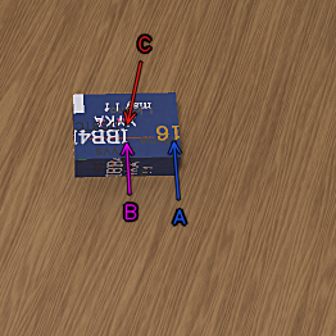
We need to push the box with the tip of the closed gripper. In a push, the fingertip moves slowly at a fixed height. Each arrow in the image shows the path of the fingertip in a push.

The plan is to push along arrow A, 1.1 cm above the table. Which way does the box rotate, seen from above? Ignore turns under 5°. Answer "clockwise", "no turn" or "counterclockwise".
counterclockwise
